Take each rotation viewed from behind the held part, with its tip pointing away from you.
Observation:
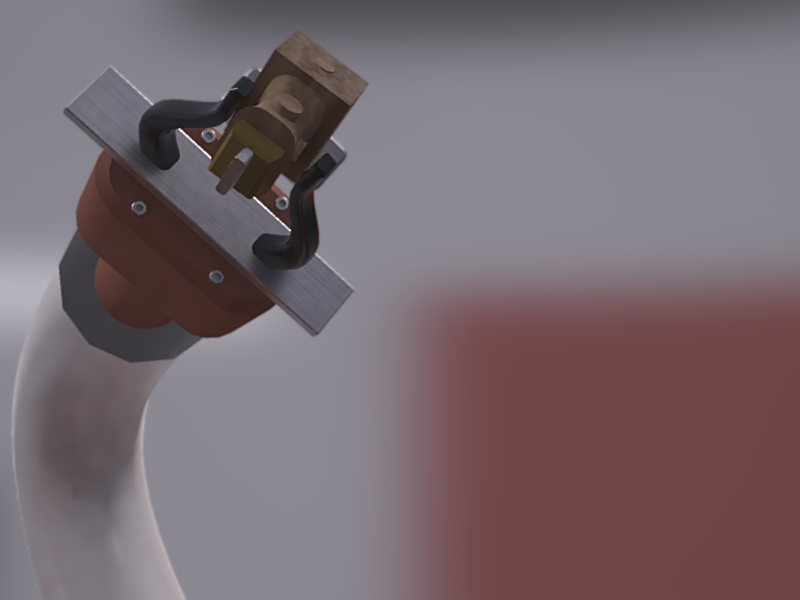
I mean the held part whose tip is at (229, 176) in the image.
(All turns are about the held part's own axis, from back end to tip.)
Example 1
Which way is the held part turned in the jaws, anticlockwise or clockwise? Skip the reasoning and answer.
Clockwise
